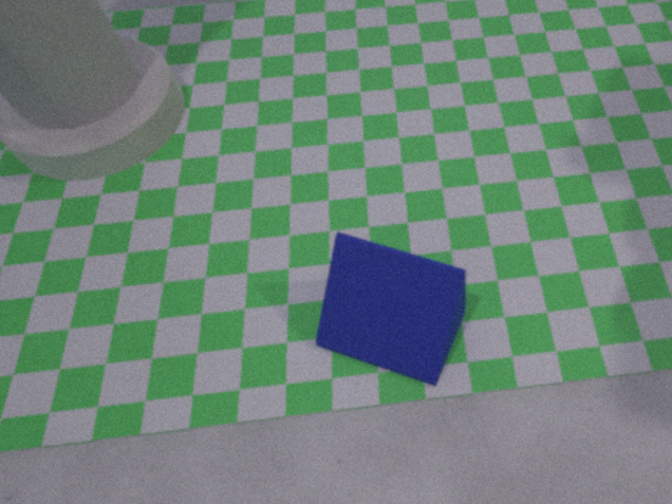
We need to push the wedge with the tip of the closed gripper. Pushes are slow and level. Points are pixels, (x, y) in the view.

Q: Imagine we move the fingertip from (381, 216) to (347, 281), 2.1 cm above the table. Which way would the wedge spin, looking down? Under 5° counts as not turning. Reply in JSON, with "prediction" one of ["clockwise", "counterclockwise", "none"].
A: {"prediction": "counterclockwise"}
